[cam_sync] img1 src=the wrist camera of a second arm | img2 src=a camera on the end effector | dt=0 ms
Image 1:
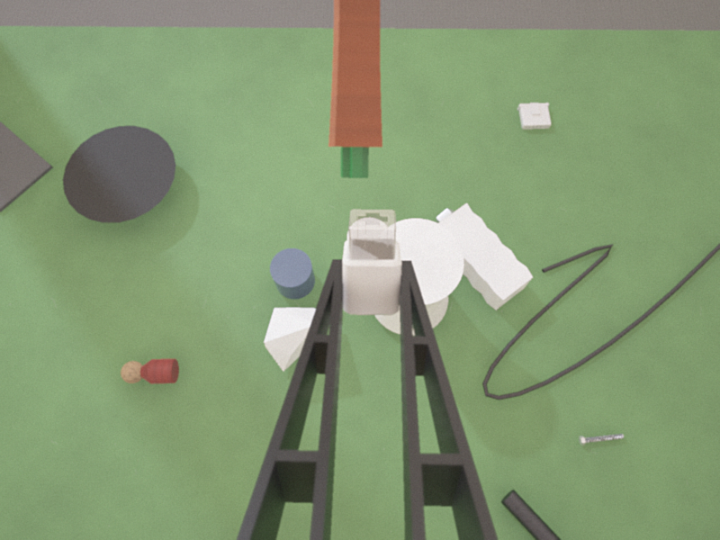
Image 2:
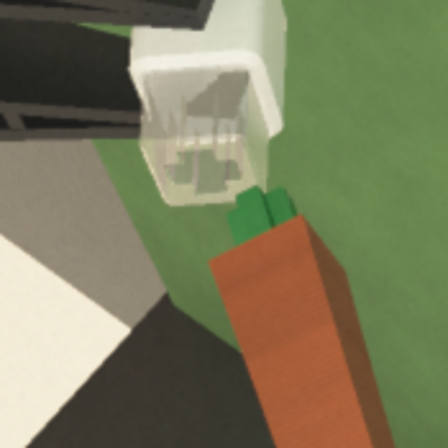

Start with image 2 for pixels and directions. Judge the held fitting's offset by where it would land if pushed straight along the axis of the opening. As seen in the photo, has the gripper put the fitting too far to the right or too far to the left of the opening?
It has put it too far to the right.
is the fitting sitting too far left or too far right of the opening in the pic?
too far right
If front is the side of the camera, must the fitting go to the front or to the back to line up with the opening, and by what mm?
To the back, 6.3 mm.
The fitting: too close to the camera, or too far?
Too close
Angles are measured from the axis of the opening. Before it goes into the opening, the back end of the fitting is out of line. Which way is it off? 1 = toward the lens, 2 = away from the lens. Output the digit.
1
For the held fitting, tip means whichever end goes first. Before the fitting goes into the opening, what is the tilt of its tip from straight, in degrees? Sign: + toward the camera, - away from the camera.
-4°
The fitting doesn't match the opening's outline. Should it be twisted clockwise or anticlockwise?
clockwise
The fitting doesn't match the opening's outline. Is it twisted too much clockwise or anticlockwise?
anticlockwise
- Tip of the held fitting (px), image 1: (354, 177)
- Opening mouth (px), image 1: (372, 218)
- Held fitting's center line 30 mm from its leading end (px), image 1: (356, 48)
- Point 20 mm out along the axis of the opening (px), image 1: (374, 136)
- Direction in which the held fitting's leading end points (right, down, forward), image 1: [-0.01, 0.98, 0.21]
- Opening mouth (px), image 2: (204, 173)
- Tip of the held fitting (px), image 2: (258, 205)
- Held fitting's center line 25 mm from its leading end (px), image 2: (327, 416)
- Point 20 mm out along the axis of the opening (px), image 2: (195, 343)
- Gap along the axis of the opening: 7.6 mm
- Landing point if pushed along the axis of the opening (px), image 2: (261, 140)
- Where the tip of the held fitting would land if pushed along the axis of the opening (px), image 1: (354, 206)
